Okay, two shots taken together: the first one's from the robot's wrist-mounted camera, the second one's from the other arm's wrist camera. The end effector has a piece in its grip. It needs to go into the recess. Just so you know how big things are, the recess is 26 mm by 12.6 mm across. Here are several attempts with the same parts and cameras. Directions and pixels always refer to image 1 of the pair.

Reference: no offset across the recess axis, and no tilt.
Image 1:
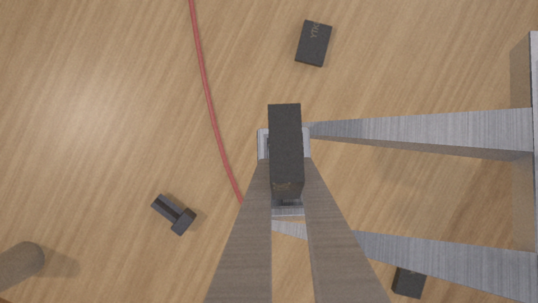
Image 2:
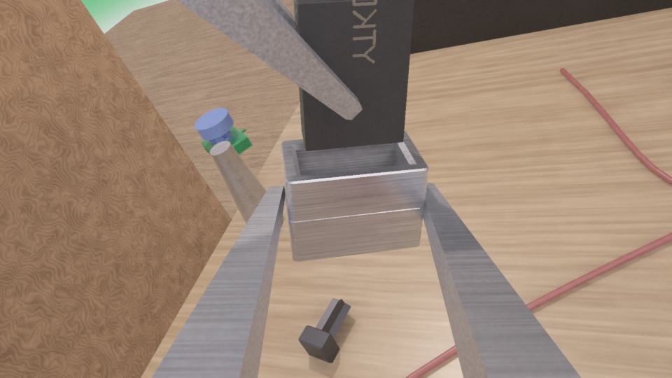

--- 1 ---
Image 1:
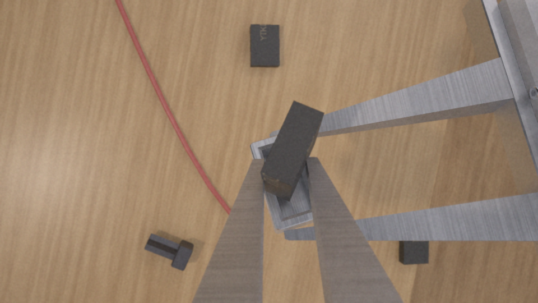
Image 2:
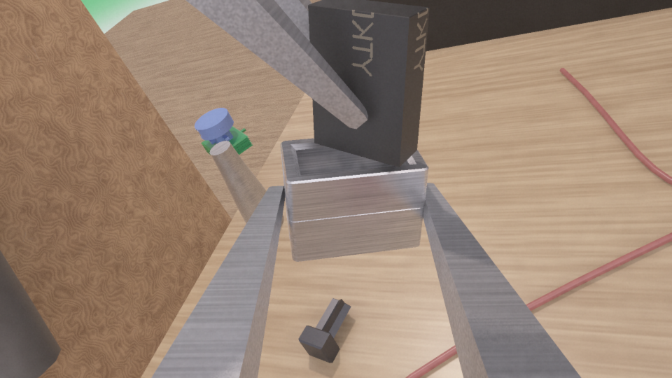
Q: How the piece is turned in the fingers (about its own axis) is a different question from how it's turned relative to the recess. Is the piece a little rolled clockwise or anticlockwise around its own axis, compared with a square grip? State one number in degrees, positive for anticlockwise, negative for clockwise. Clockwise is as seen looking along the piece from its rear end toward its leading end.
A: -26
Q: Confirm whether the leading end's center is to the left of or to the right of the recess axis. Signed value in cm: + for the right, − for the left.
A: 0.05
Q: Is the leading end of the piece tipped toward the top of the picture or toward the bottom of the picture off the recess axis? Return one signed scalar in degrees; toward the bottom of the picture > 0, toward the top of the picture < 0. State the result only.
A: 0
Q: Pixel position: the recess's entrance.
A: (288, 177)
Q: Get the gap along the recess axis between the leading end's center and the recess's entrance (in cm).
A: 0.24 cm

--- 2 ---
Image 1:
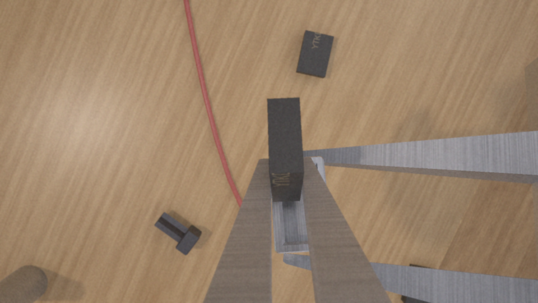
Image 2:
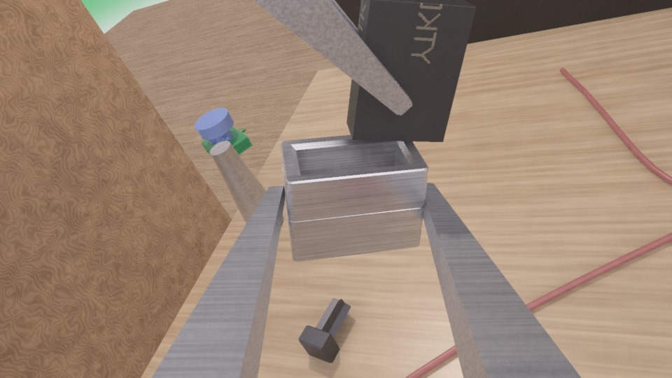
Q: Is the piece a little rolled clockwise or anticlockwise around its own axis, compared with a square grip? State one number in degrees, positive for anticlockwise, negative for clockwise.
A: 0
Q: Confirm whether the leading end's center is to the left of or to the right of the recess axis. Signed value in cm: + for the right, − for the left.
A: -0.52
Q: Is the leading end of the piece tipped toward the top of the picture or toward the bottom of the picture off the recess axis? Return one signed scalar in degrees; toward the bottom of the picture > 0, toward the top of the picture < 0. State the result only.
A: 6
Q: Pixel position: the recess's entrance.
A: (300, 203)
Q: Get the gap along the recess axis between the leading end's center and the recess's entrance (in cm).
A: 0.23 cm

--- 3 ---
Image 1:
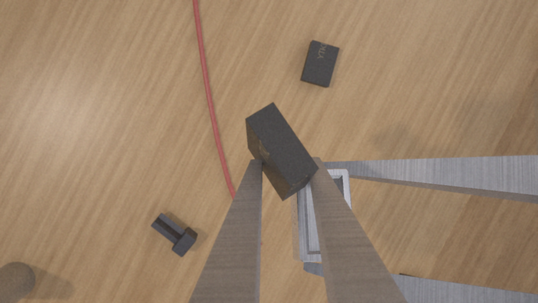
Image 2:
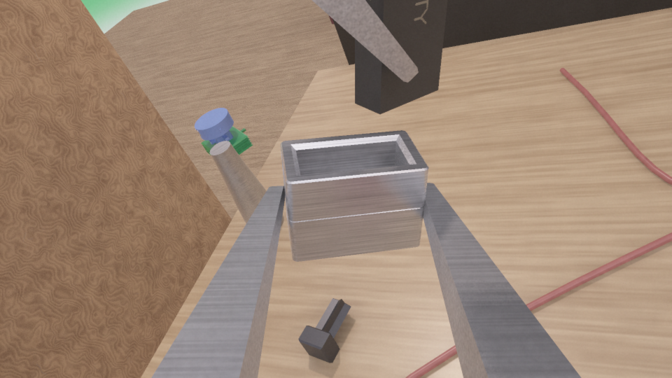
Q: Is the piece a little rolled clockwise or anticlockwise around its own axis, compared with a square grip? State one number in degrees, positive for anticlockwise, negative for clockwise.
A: 31
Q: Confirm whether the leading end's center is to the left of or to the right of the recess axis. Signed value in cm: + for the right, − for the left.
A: -1.81
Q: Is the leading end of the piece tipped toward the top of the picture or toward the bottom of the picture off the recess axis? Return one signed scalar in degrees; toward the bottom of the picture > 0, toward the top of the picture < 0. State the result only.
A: 0
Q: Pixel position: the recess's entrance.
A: (325, 213)
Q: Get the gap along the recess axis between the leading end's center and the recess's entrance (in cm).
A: 0.59 cm

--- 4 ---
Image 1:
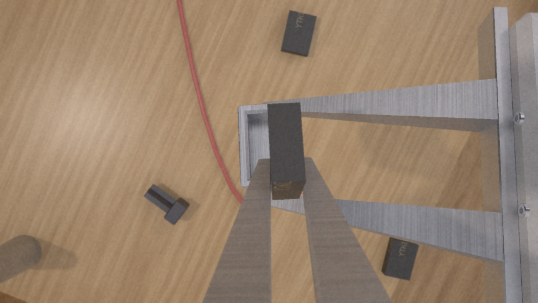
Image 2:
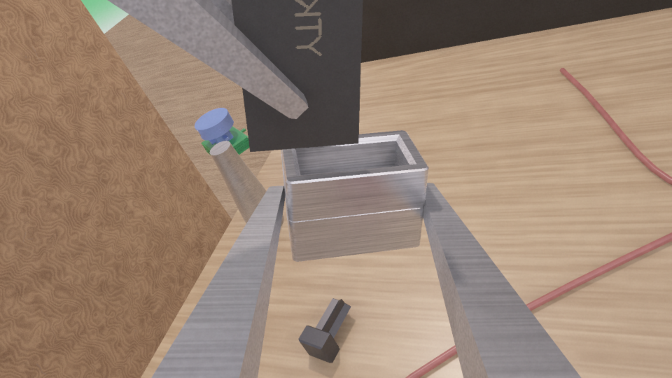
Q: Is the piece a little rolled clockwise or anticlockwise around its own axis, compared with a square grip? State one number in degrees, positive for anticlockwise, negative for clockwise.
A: 1
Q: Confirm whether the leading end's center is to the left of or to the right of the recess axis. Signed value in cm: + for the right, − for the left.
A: 0.74
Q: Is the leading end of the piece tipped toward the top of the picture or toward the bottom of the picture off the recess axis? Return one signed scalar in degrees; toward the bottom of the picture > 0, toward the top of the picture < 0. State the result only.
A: 1
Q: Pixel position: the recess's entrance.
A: (264, 143)
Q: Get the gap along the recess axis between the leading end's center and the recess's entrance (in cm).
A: 0.92 cm
